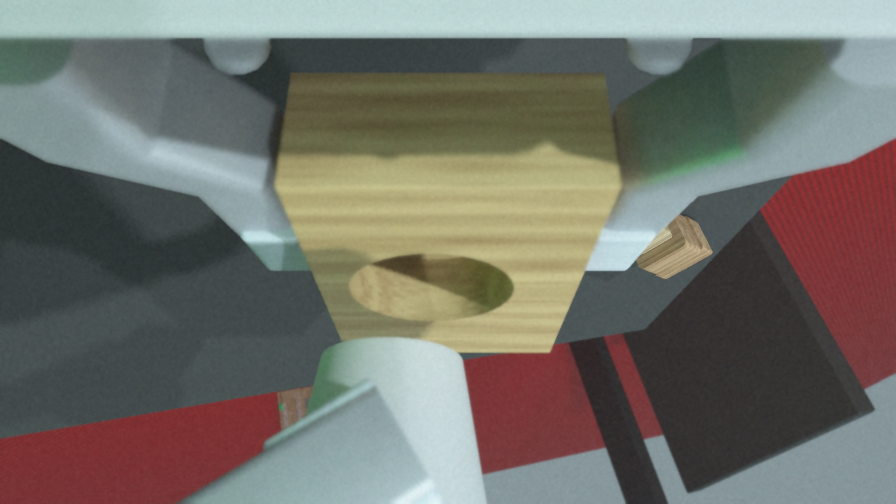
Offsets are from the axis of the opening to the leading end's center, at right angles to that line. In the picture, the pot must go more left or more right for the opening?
More right
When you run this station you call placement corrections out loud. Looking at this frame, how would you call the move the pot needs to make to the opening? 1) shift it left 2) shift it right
2
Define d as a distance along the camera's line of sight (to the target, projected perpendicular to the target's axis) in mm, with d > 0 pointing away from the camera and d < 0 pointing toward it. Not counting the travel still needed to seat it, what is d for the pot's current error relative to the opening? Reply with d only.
5.7
